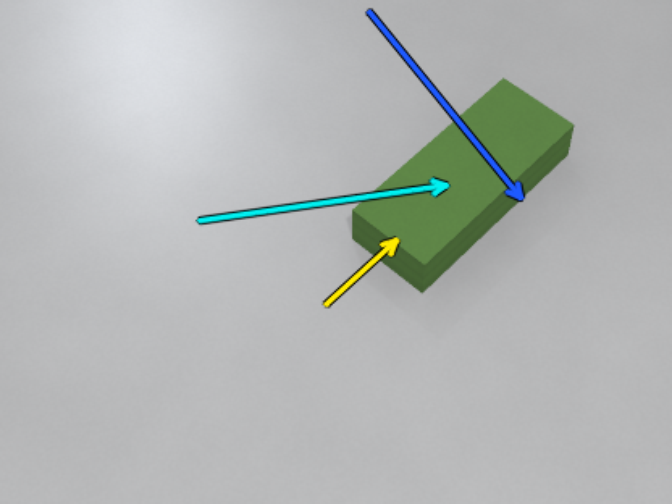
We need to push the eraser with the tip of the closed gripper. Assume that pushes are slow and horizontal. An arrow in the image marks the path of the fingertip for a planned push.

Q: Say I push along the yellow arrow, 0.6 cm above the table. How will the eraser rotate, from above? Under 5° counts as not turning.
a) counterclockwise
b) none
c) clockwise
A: b
